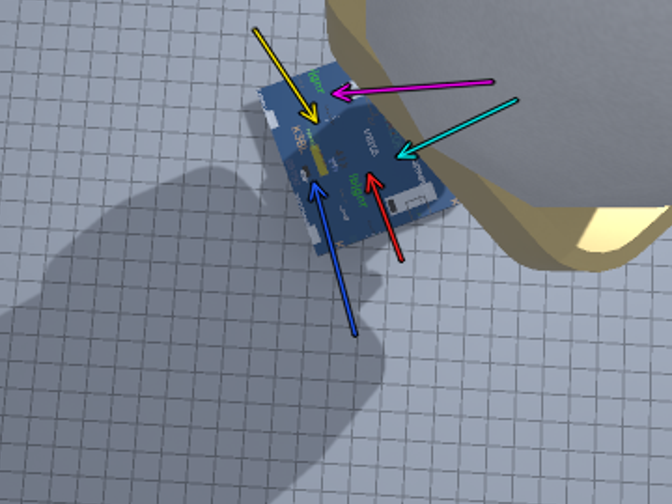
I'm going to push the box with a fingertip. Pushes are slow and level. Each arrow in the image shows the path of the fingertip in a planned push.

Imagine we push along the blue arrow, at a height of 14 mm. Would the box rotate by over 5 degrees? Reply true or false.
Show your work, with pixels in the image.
The push goes from [355, 334] to [314, 183].
In the image, it goes mostly up.
The center of mass is at [359, 148].
The push's line passes left of the center of mass.
Pushing up, left of the center of mass, turns it clockwise.
Answer: true
